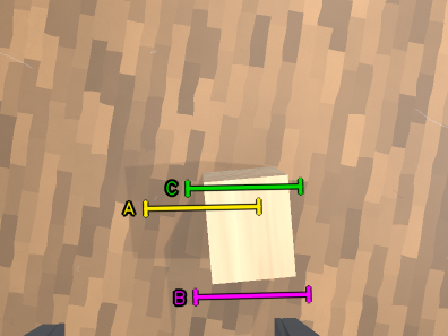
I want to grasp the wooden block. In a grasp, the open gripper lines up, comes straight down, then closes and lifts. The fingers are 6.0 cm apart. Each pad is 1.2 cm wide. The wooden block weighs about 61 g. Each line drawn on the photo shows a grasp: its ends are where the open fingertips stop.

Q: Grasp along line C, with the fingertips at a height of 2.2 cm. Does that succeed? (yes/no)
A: yes
